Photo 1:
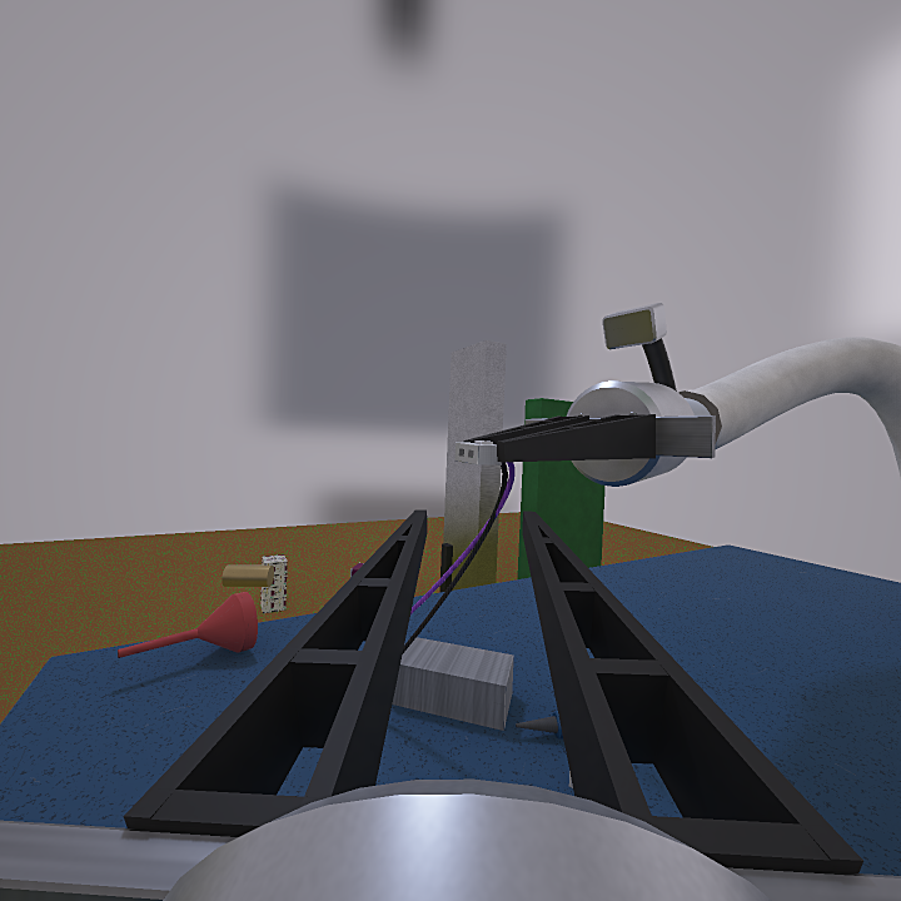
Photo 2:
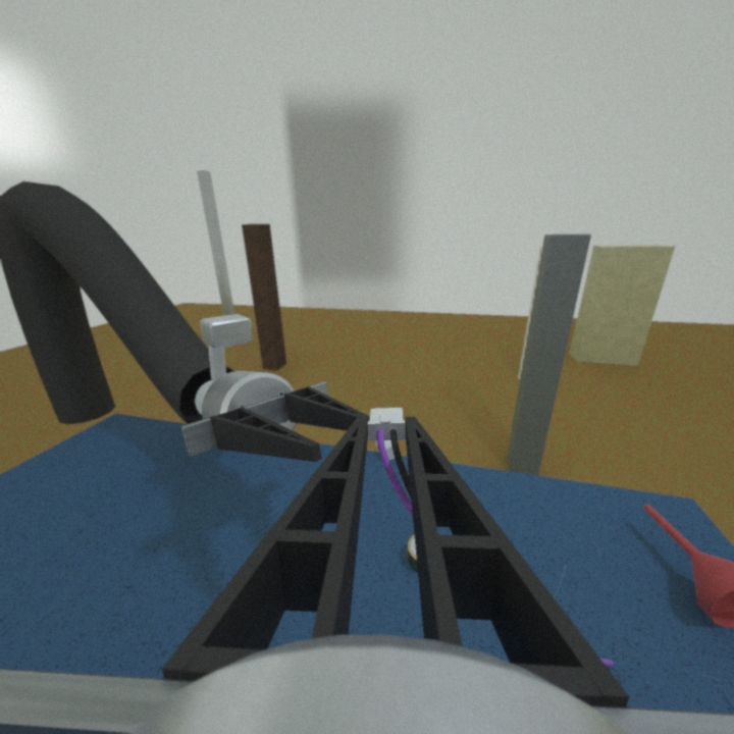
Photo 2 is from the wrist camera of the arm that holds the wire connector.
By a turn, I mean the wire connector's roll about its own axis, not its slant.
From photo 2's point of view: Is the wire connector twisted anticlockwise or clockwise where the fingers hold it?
anticlockwise
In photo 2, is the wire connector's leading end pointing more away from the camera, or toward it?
away
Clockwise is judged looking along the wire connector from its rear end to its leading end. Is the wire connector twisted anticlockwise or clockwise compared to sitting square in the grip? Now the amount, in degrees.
3° anticlockwise
